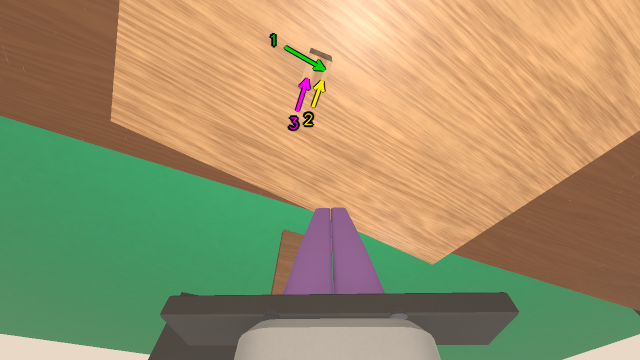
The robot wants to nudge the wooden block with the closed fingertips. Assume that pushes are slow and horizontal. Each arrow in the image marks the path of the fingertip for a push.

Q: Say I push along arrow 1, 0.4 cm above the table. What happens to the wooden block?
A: It slides, and turns clockwise by about 70° (seen from above).

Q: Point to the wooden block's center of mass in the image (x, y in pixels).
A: (315, 70)
